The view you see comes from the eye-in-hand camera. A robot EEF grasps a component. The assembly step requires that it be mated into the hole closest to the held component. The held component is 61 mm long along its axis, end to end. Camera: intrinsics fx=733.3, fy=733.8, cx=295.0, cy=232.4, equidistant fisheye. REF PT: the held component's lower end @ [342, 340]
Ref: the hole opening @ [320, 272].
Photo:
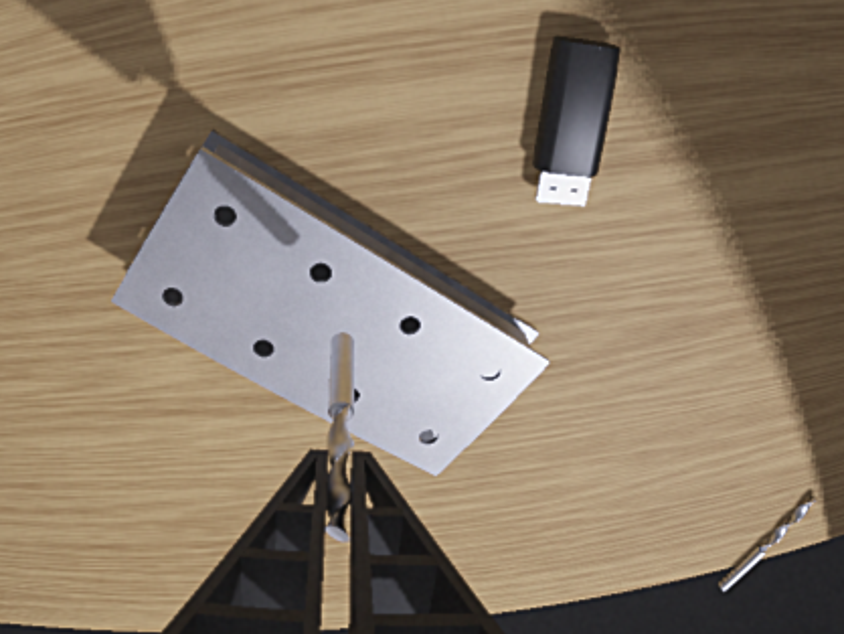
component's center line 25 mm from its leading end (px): [341, 406]
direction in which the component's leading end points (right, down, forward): [0.07, -0.43, 0.90]
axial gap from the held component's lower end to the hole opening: 23.7 mm
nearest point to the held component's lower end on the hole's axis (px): [317, 320]
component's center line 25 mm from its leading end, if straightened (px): [341, 406]
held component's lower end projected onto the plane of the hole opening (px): [343, 291]
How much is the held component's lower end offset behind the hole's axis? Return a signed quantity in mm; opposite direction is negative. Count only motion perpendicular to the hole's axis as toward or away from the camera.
5.4
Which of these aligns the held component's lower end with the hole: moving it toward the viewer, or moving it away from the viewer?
toward
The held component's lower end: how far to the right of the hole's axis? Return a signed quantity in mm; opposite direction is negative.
6.2
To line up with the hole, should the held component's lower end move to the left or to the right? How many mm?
6.2 mm left
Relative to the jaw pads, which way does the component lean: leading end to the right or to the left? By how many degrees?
0.0°
